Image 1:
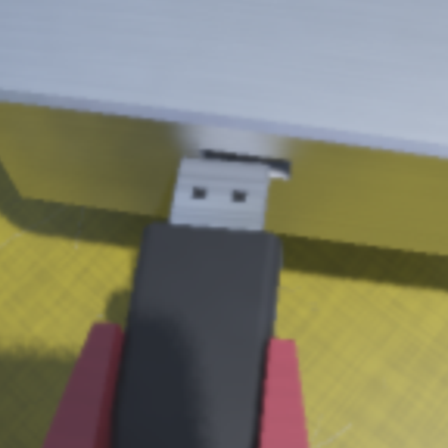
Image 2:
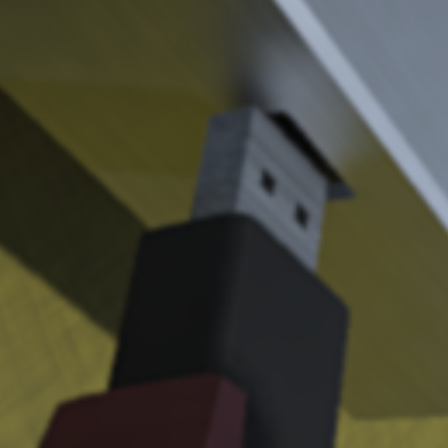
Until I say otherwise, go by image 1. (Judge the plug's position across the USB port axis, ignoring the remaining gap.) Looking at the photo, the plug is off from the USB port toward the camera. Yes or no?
No
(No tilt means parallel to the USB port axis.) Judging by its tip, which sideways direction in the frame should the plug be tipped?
Right
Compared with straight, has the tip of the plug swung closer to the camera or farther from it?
farther
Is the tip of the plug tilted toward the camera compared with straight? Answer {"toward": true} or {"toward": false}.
{"toward": false}
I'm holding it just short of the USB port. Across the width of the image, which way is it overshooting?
To the left.
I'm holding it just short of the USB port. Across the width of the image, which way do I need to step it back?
To the right.
